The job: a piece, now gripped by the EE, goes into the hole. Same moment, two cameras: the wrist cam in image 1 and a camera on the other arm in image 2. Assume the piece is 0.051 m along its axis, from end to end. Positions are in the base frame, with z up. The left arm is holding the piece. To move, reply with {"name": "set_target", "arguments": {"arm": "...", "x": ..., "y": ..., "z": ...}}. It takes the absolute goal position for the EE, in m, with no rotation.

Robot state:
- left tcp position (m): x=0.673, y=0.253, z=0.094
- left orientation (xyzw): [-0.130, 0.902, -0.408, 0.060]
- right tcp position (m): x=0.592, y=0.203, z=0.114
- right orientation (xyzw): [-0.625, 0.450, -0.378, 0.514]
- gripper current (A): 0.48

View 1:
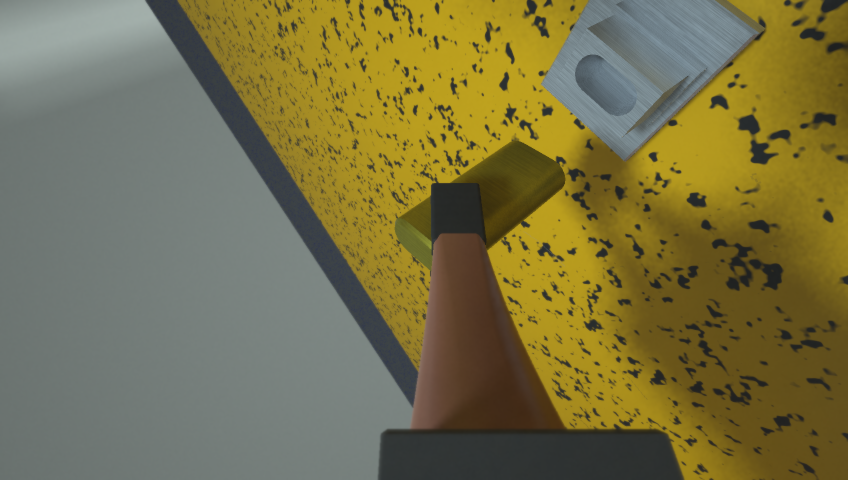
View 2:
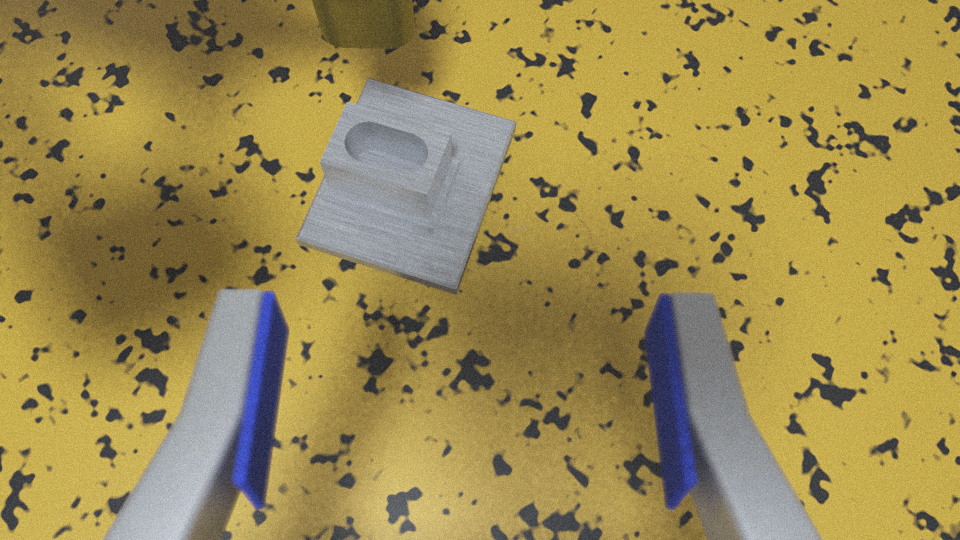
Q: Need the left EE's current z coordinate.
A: 0.094 m

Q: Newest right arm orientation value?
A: [-0.625, 0.450, -0.378, 0.514]
